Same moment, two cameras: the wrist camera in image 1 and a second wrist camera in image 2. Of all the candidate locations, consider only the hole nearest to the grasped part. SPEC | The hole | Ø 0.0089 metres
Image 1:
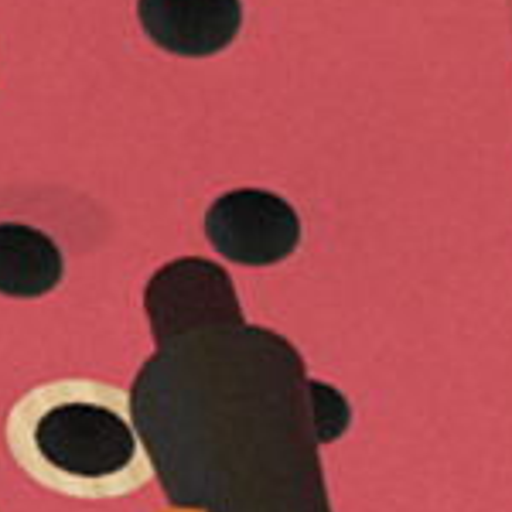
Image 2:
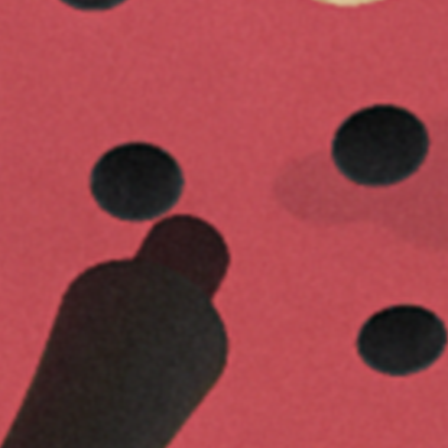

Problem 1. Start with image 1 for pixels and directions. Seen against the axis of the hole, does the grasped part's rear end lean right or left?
Right

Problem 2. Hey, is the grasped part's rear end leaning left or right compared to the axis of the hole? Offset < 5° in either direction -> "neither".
Right
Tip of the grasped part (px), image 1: (187, 291)
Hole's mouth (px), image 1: (252, 227)
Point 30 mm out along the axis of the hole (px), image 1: (222, 430)
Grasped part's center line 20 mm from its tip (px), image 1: (229, 430)
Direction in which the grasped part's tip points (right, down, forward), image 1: [-0.22, -0.68, 0.70]
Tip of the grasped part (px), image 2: (188, 250)
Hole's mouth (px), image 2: (136, 182)
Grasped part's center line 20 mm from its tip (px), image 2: (126, 364)
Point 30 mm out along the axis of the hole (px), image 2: (133, 360)
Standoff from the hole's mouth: 11.2 mm
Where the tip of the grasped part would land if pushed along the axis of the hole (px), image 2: (187, 189)
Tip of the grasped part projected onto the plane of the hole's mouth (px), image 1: (199, 221)

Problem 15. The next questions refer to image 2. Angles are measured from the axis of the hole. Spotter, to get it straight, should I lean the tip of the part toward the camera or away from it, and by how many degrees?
Toward the camera, 2°

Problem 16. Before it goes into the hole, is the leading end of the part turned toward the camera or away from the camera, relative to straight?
away
